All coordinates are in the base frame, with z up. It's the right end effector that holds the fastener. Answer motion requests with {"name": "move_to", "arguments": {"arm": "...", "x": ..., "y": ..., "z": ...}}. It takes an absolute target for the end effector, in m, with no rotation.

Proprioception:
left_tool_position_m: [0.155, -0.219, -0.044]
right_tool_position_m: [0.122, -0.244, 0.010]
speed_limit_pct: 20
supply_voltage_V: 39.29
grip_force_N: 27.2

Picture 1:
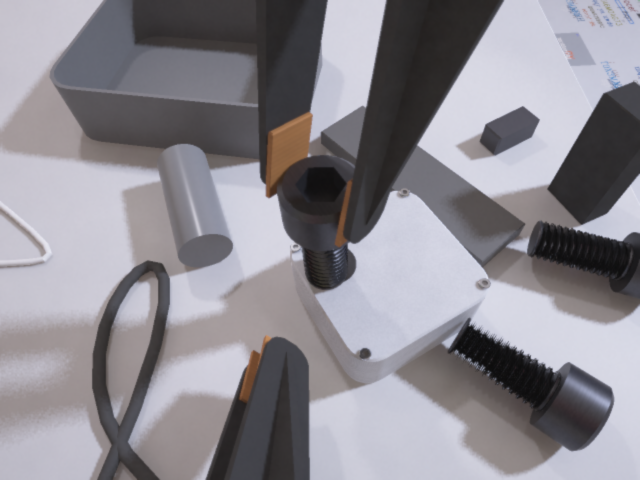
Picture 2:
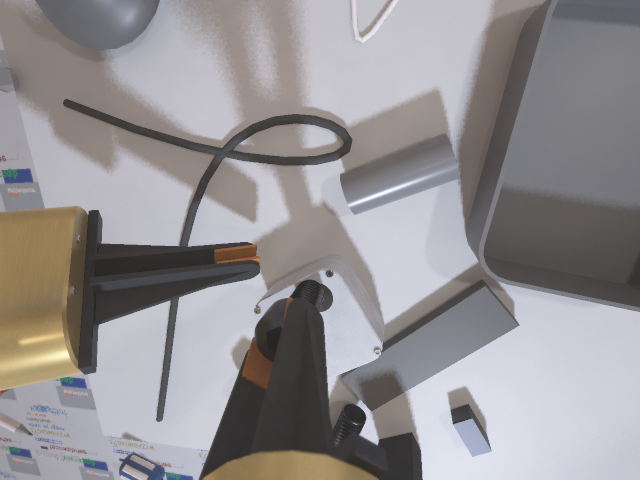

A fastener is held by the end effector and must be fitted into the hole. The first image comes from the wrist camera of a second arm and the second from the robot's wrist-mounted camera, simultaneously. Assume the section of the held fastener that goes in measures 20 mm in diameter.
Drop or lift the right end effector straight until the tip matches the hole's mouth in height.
{"name": "move_to", "arguments": {"arm": "right", "x": 0.122, "y": -0.244, "z": 0.010}}
